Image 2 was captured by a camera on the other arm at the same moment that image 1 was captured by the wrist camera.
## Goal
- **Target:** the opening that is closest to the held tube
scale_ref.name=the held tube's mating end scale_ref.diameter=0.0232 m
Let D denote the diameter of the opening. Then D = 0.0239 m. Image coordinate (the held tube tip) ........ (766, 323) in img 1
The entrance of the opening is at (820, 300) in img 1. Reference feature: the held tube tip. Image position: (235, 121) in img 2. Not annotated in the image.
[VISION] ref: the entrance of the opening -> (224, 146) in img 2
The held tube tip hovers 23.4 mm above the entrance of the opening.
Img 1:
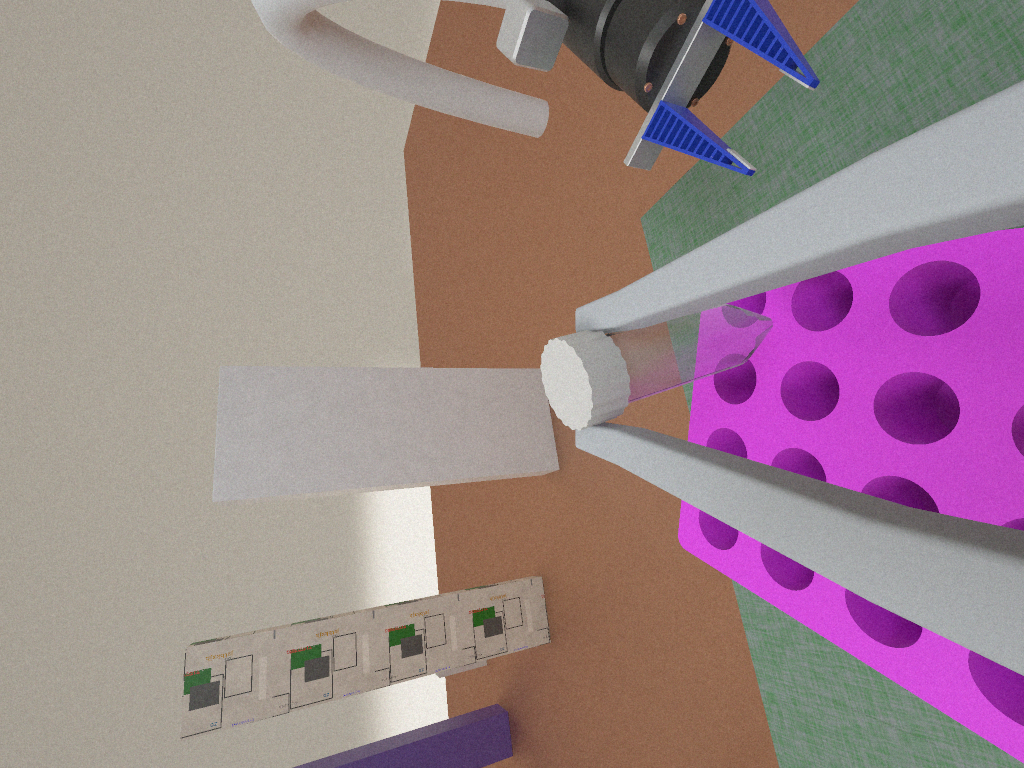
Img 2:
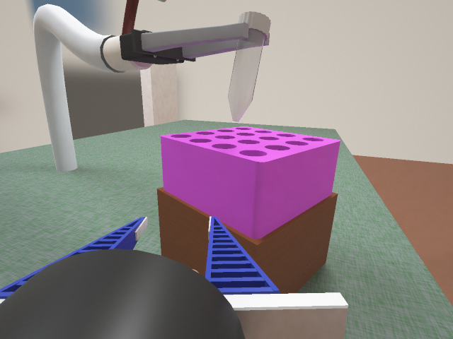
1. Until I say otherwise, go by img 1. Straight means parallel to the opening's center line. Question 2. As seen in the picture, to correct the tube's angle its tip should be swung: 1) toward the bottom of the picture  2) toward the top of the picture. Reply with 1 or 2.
1
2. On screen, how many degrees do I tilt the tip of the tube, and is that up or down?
14°, down
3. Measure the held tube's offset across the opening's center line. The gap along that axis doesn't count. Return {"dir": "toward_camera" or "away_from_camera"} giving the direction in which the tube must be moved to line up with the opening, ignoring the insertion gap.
{"dir": "toward_camera"}
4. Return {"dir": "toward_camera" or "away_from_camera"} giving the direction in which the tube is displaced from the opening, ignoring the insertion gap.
{"dir": "away_from_camera"}
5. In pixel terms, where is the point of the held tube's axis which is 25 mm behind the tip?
(718, 338)
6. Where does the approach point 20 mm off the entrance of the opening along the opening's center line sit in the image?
(785, 296)
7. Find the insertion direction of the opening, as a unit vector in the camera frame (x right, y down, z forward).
[0.91, 0.00, 0.42]
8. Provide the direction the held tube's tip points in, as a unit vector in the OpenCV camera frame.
[0.89, -0.25, 0.39]
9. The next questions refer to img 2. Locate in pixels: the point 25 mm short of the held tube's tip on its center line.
(240, 94)
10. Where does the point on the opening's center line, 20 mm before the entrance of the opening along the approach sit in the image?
(224, 124)
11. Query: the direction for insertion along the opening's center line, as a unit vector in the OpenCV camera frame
[-0.02, 0.95, 0.30]
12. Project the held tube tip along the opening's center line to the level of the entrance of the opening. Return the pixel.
(234, 145)
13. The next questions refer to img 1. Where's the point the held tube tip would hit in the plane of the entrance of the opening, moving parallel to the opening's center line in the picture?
(806, 326)
